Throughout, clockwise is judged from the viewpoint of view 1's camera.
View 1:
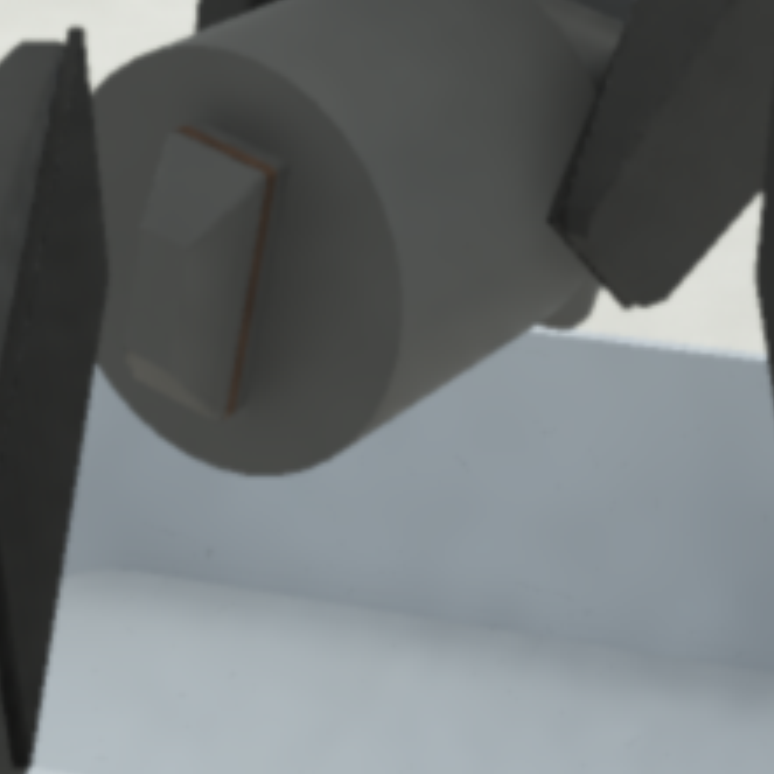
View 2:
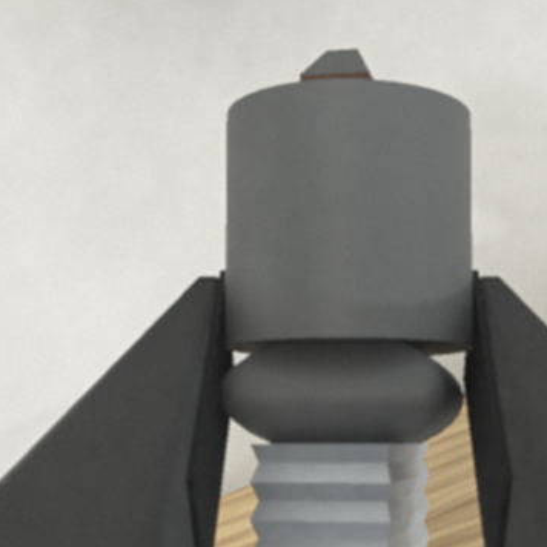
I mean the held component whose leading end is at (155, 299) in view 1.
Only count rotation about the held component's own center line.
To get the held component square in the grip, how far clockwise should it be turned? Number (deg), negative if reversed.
-11
